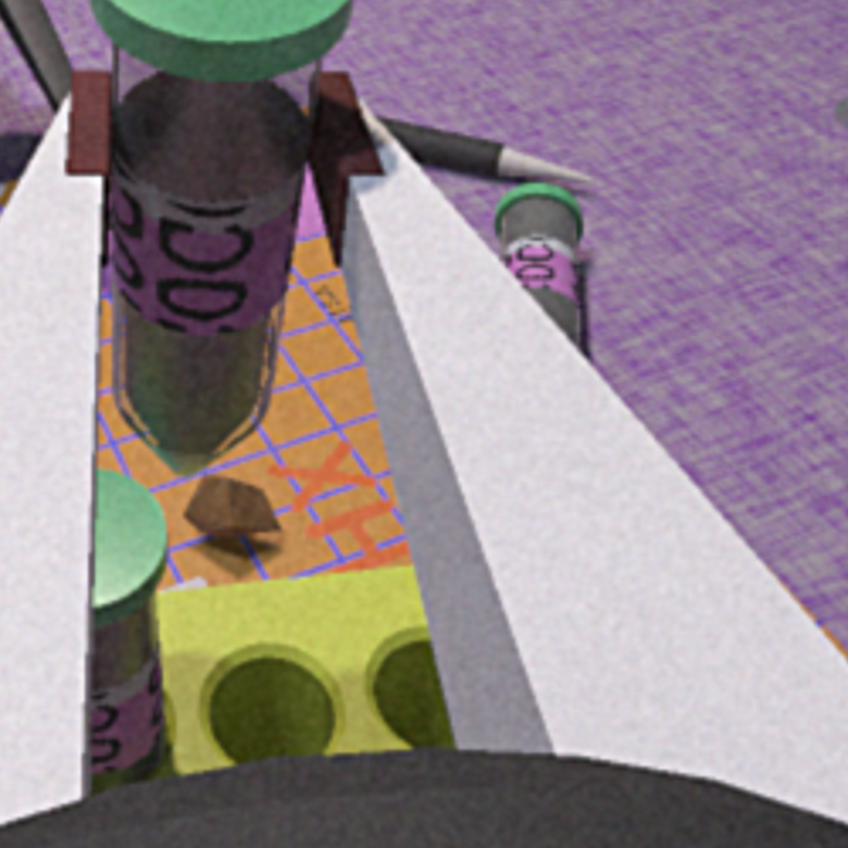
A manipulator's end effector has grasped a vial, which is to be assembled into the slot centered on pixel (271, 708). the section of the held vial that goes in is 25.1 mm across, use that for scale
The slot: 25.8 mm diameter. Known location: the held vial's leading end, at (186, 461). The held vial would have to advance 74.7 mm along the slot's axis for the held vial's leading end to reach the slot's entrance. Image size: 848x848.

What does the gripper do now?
Tilt the vial's back end 4.1° left and 10.8° to the far side, pivoting on its lower end. Move the vial 15 mm right and 2 mm to the far side. Then guide it straight in.

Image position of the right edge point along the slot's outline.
(335, 708)

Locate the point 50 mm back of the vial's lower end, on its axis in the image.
(200, 272)

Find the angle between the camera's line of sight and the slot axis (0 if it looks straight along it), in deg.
32.2°

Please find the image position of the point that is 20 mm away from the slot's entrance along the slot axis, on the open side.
(272, 647)

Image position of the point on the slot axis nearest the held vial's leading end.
(274, 450)

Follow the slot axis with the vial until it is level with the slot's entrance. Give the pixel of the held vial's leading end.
(197, 718)

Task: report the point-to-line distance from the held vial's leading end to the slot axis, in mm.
15 mm

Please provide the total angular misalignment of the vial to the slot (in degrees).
11.6°
